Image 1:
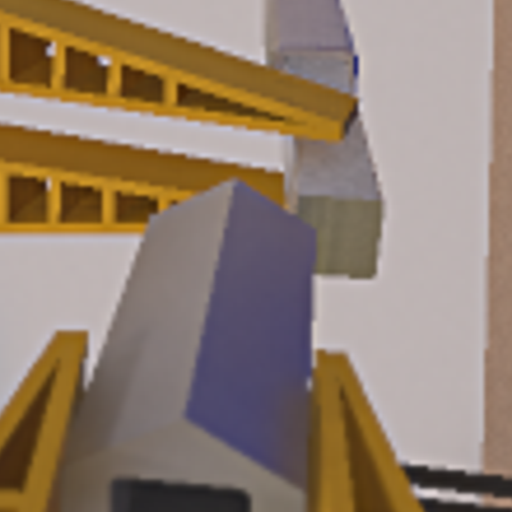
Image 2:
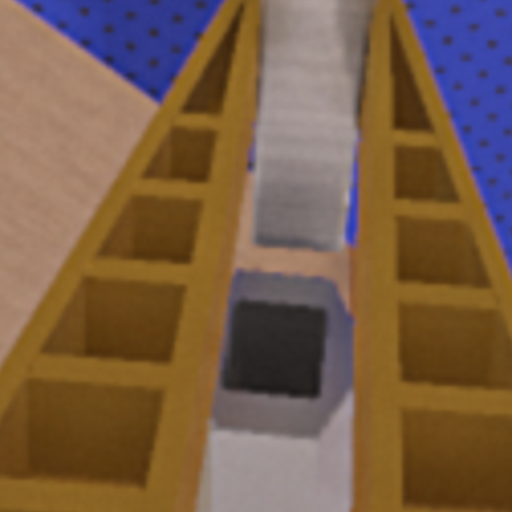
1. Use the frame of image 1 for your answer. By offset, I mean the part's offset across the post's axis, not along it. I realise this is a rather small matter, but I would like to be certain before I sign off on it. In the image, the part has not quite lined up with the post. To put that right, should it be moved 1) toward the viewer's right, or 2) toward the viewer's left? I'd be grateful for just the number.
1
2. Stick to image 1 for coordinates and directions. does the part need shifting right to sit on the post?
yes
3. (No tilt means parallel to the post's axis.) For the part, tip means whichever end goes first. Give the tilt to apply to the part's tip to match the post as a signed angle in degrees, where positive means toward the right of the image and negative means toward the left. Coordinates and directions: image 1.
-3.7°
